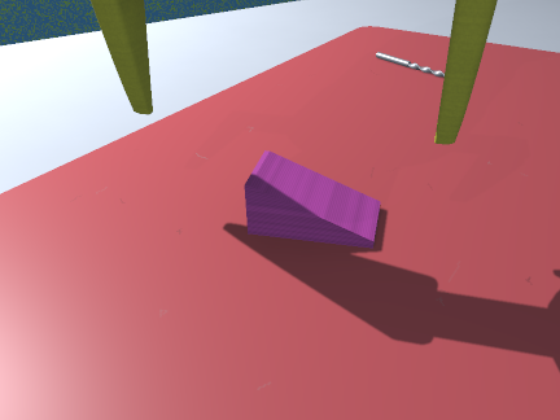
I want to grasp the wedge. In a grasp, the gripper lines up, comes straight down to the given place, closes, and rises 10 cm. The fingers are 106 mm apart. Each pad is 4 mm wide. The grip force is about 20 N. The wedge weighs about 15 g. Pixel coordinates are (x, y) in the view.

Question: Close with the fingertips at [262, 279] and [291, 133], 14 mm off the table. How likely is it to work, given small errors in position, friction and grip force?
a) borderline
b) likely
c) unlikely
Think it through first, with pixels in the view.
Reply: Way in: clear.
The fingers overlap it by 5 mm from their tips.
Width at the pads: 28 mm
Once gripped, the pads press on it about 5° from head-on.
Weight: about 15 g
Center of mass: [301, 202], 8 mm horizontally from the middle of where it's gripped
The pads can hold that.
Answer: b
